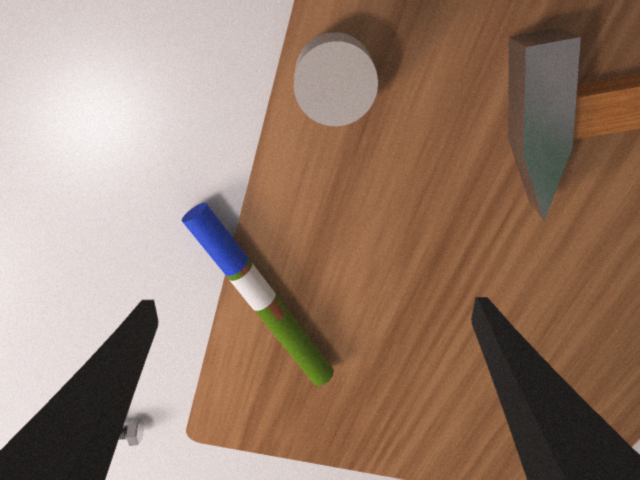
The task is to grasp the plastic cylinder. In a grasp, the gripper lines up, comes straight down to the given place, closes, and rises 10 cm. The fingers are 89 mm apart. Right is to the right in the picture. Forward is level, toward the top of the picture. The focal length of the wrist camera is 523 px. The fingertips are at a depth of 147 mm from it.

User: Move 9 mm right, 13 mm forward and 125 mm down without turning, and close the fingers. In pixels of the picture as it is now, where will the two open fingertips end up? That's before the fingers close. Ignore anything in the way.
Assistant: [238, 119] and [427, 118]

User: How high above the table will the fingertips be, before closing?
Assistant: 13 mm

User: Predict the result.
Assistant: It slips out as the fingers close.

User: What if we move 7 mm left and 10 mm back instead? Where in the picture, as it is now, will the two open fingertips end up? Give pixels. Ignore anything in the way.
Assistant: [137, 336] and [444, 333]

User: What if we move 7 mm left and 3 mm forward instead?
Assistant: [130, 303] and [450, 300]
